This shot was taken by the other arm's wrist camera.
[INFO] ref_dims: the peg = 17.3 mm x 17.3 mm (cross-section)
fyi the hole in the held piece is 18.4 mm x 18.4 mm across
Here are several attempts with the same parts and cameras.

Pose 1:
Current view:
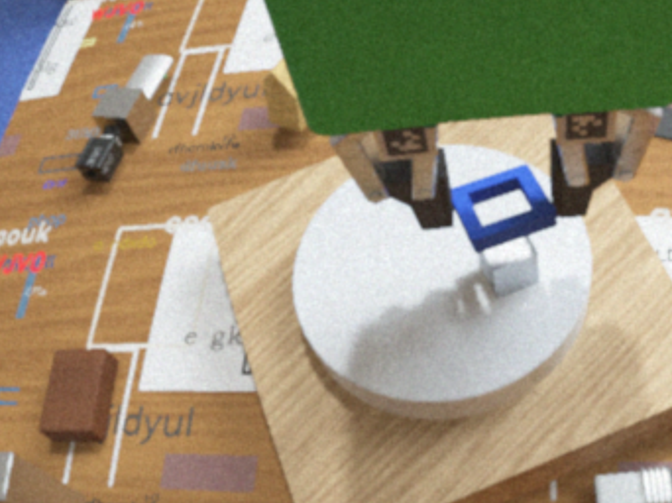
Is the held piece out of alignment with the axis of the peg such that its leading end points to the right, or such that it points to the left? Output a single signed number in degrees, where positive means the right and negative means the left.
5.0

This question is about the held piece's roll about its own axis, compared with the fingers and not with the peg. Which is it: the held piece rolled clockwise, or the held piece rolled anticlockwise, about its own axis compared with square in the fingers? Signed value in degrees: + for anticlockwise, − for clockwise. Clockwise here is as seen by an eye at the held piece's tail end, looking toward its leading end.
15.4

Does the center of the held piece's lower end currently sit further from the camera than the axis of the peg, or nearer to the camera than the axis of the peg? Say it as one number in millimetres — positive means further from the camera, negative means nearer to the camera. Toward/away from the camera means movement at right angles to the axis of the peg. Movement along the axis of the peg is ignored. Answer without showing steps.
1.9
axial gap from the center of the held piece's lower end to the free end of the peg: 15.4 mm

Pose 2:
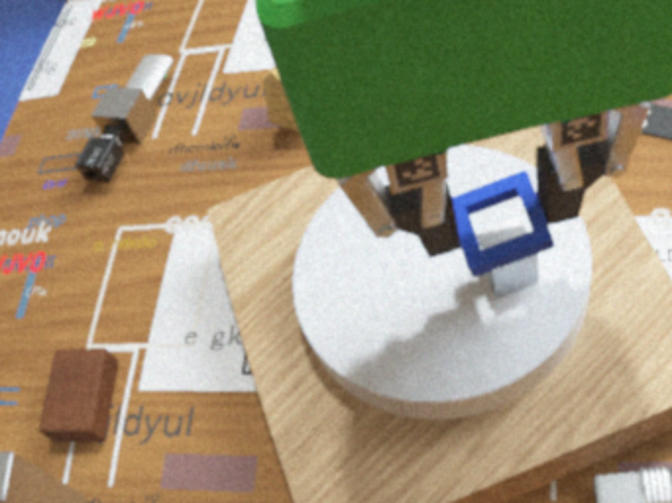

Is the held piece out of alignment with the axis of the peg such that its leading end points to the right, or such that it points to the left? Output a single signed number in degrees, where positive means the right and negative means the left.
9.8

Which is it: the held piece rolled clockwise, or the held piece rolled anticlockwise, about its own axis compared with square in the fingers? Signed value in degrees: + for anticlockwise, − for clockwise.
0.2

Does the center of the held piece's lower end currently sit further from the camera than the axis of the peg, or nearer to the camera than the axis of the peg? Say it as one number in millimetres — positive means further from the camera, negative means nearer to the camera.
-2.8
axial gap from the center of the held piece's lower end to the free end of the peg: 14.4 mm

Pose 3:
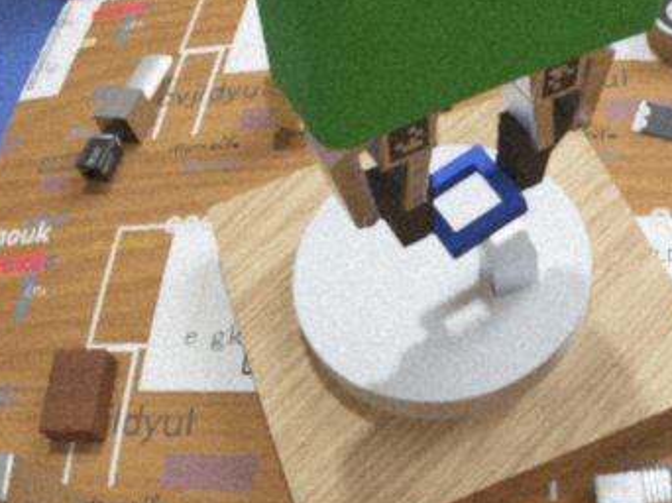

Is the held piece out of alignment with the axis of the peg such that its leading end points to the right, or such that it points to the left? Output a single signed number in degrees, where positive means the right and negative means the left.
7.2

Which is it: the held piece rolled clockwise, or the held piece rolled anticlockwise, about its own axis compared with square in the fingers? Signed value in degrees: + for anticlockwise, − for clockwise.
-0.1

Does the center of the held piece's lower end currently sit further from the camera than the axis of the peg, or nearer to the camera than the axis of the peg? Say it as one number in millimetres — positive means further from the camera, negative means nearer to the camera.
-2.2
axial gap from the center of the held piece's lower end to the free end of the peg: 28.3 mm

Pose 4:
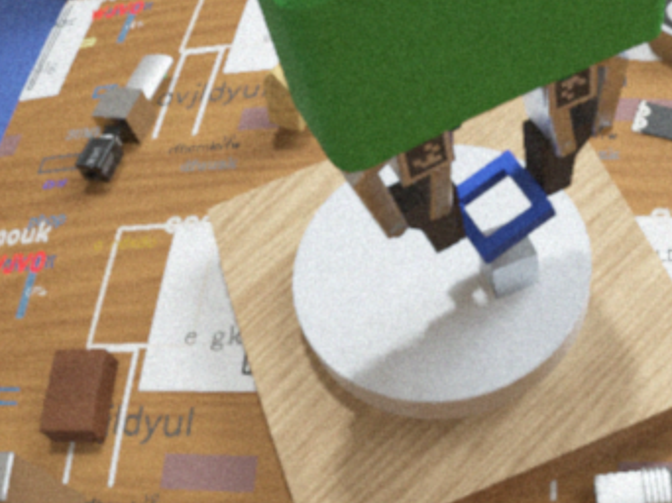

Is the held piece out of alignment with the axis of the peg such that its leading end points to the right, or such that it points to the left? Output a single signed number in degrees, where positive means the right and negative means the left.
14.5

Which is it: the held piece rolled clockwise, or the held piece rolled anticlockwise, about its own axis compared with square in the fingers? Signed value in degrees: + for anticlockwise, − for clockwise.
-0.1

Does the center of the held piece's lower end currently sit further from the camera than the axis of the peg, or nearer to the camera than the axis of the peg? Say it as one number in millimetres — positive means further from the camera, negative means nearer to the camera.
2.5
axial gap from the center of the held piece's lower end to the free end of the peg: 17.1 mm

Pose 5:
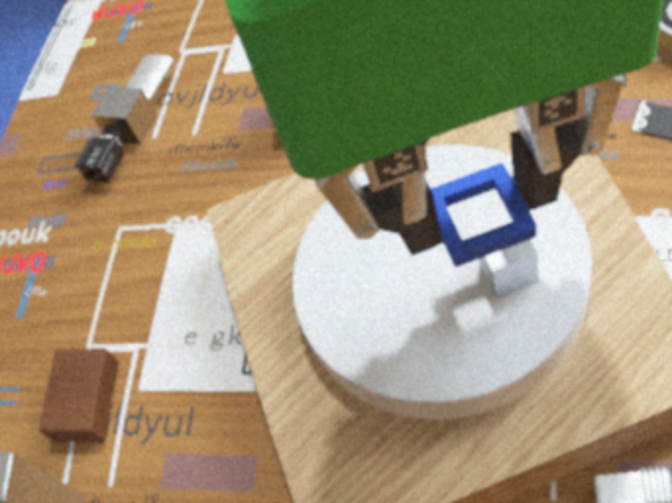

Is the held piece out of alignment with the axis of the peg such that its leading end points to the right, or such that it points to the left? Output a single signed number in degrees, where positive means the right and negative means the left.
0.0

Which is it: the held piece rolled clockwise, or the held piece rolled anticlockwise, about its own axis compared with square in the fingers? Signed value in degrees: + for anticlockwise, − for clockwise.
0.0

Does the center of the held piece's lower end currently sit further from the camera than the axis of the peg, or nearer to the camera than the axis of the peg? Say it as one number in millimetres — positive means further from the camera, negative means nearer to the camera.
-2.7
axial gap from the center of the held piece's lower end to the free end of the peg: 20.6 mm

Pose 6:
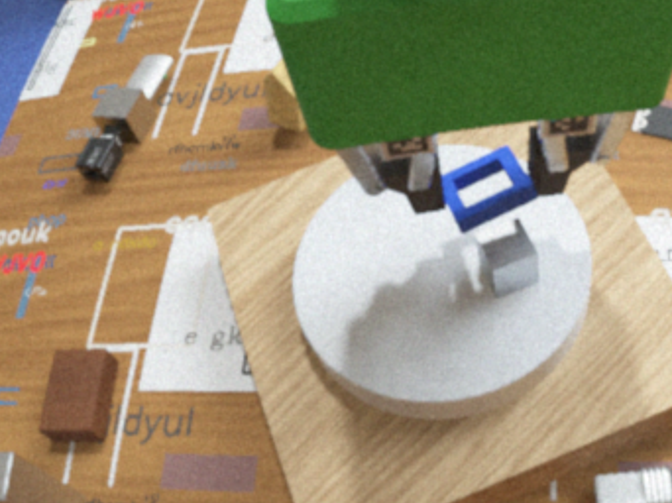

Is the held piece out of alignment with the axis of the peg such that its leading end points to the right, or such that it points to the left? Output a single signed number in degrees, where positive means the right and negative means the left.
13.6

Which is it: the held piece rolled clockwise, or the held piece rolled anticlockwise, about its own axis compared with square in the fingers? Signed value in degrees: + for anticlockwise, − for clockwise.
10.4

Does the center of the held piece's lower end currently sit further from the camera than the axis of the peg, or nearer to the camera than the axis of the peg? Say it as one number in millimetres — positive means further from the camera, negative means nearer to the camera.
15.6
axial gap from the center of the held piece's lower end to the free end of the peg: 8.9 mm

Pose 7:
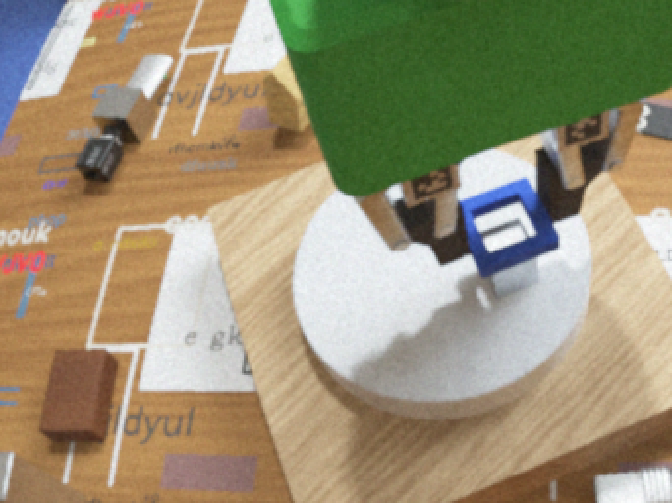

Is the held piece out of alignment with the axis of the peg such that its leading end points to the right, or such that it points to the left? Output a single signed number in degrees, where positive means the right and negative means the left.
0.0

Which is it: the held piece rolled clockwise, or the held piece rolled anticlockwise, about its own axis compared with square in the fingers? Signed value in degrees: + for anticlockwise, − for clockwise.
0.0

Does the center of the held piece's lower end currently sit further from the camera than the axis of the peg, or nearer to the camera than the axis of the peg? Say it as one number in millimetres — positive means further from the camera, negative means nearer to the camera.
0.0
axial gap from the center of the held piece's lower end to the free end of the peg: 7.6 mm

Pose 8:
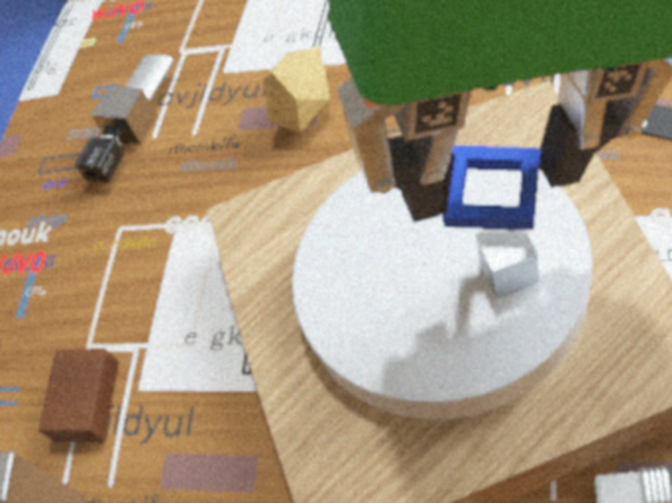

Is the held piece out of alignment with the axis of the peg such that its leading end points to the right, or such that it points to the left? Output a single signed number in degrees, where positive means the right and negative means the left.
0.0

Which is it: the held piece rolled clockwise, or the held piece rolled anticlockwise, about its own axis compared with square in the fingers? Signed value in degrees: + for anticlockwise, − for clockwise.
-27.9

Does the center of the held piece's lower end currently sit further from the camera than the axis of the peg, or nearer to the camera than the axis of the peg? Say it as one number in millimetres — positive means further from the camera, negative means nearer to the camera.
1.5
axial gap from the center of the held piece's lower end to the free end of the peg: 28.7 mm
